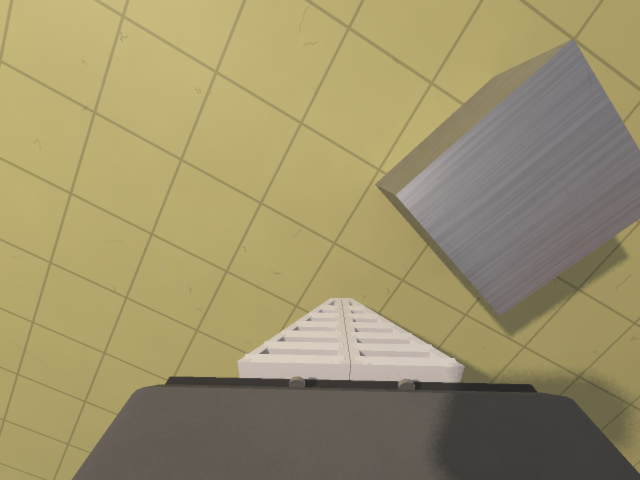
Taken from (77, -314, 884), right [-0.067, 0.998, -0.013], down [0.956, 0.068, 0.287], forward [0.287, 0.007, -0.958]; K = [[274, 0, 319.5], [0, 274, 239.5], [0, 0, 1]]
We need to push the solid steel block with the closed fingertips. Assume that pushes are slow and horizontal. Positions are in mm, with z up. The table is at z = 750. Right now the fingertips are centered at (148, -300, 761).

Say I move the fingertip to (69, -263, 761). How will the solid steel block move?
It slides, and turns clockwise by about 30° (seen from above).

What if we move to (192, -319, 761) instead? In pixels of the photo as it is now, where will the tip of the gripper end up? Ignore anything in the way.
(298, 375)
